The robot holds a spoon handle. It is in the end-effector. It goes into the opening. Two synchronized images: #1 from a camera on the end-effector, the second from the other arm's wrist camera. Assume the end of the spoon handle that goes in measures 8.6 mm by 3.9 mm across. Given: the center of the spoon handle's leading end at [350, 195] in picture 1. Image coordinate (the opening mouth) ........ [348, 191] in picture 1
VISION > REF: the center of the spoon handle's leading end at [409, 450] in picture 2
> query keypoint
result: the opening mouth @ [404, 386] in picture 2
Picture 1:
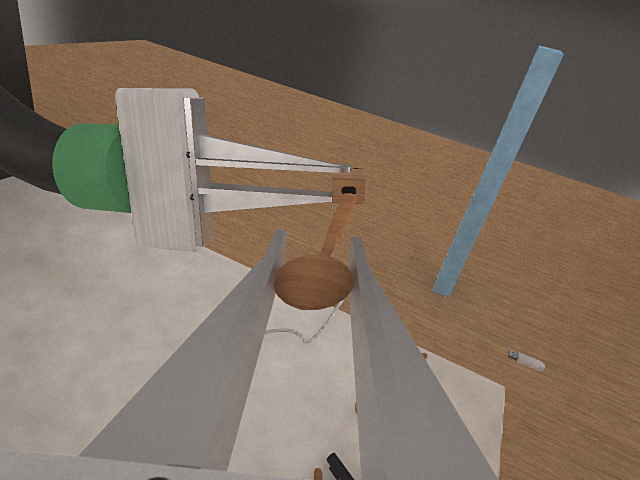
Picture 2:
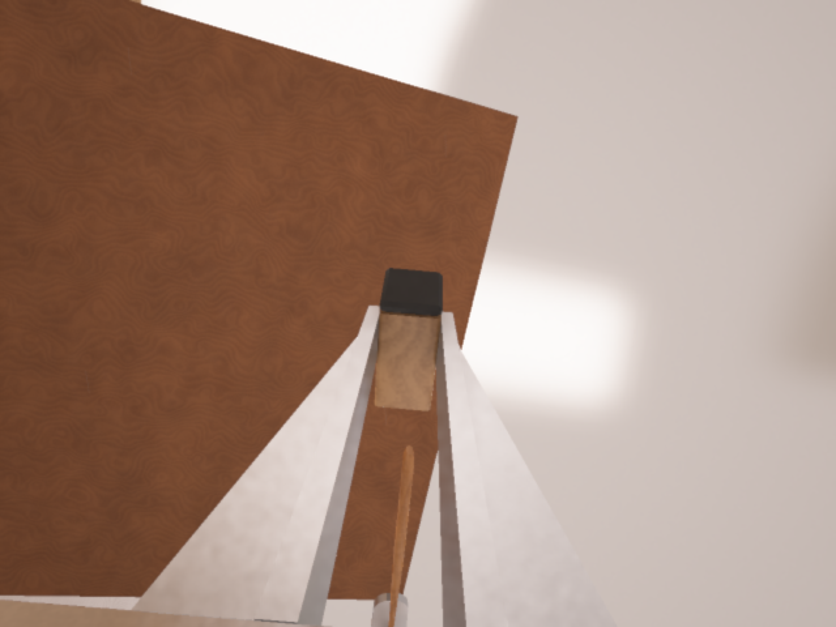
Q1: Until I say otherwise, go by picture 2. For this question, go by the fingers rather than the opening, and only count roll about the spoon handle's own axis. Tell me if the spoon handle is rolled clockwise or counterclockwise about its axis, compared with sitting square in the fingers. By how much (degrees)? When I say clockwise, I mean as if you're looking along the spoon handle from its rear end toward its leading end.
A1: 0 degrees
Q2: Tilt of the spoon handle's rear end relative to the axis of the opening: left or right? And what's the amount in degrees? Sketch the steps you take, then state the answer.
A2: Leading end at [409, 450]
50 mm back along its center line: [399, 549]
If it were straight, that would be at [400, 535]
The difference has a component of 0.3 px left
At about 2.43 px/mm, that's 0.3 / 2.43 = 0.1 mm
Its rear end leans asin(0.1 / 50) = 0° that way
Answer: 0 degrees
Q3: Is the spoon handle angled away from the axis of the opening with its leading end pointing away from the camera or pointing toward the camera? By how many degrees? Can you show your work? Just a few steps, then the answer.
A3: Leading end at [409, 450]
50 mm back along its center line: [399, 549]
If it were straight, that would be at [400, 535]
The difference has a component of 15.2 px toward the camera
At about 2.16 px/mm, that's 15.2 / 2.16 = 7.0 mm
Its rear end leans asin(7.0 / 50) = 8° that way, so its leading end points away from the camera
Answer: away, 8 degrees
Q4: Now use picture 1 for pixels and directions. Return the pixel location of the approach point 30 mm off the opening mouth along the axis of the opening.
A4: [350, 201]
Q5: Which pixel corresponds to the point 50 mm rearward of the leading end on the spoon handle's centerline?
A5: [340, 218]
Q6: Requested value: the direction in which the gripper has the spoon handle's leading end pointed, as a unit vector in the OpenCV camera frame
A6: [0.17, -0.32, 0.93]
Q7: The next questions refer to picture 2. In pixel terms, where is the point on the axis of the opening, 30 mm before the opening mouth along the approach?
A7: [398, 449]
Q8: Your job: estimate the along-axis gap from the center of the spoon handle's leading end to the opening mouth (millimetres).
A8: 29.8 mm
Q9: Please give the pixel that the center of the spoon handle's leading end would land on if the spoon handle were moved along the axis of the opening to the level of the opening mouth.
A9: [416, 387]
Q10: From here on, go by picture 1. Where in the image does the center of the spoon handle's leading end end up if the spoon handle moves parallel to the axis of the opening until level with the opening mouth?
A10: [349, 185]
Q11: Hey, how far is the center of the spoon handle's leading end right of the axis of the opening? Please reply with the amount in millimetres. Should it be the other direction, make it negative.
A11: 0.0
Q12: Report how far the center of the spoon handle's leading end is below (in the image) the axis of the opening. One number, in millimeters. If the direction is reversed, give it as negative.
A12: -4.1
